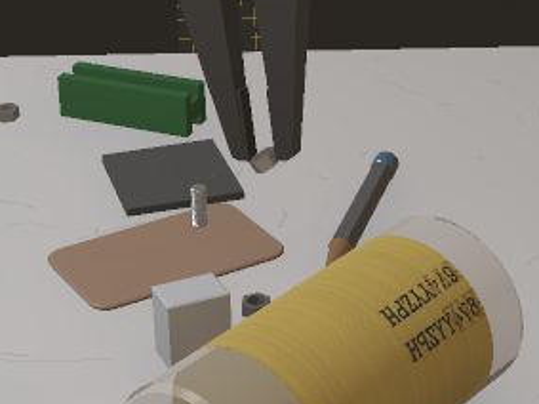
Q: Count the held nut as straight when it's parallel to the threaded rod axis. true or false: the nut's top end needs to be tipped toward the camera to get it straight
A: true
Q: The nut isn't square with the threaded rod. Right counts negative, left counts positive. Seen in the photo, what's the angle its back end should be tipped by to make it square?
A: -31°
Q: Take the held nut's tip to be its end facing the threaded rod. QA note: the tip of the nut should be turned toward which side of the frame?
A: Left
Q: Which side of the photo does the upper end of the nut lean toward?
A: The left.
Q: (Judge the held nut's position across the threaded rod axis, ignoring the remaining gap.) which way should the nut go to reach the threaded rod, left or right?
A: left
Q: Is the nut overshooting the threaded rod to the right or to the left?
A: right
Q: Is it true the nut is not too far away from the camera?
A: Yes
